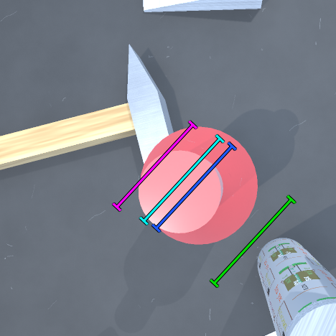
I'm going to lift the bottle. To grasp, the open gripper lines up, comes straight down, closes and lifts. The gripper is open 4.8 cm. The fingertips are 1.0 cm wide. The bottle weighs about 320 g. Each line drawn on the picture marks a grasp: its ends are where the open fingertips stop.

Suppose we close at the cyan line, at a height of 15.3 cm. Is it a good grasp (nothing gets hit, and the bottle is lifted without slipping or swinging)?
Yes
